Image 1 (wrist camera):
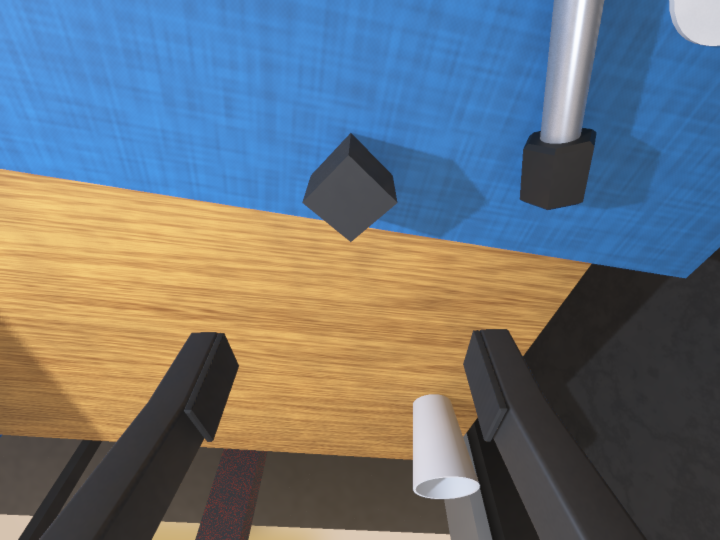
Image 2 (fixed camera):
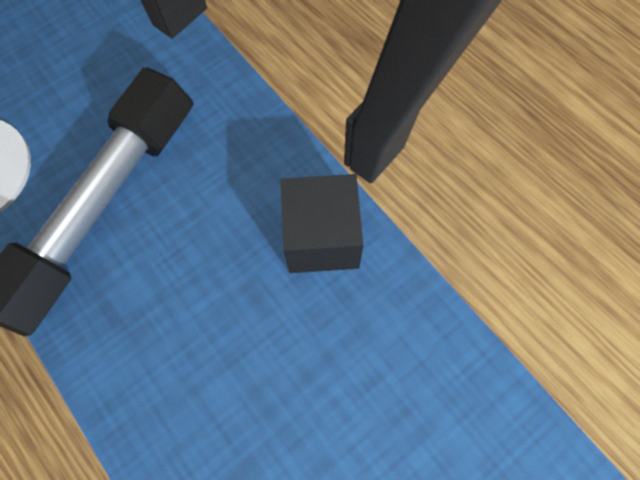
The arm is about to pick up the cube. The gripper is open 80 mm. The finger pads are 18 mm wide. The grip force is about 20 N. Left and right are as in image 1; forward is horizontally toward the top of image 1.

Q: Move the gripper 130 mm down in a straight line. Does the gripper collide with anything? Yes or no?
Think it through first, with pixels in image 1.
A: Path of the gripper's tip: (349, 348) to (356, 184)
Height above the table: 185 mm to 55 mm
Nothing is in the way.
Answer: No
